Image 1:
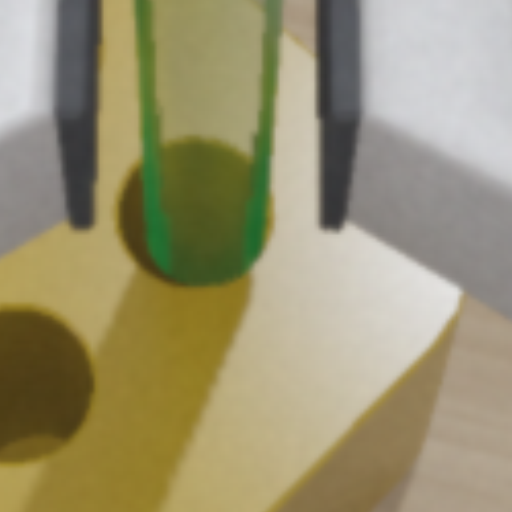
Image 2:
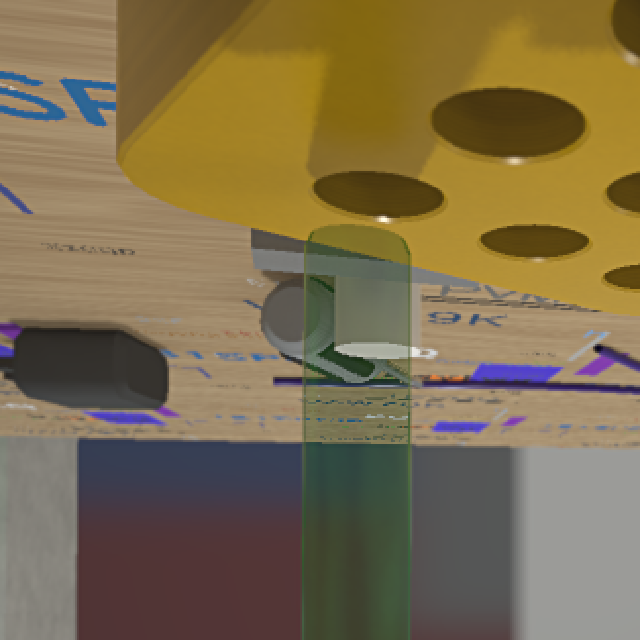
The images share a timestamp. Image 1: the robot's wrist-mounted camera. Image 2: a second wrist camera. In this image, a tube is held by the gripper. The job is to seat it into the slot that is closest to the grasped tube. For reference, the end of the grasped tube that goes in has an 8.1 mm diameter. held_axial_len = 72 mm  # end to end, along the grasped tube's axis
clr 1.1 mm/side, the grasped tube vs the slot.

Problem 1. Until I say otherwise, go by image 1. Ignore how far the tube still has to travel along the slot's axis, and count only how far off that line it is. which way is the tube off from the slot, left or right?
right
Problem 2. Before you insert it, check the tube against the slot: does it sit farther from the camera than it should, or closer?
Closer
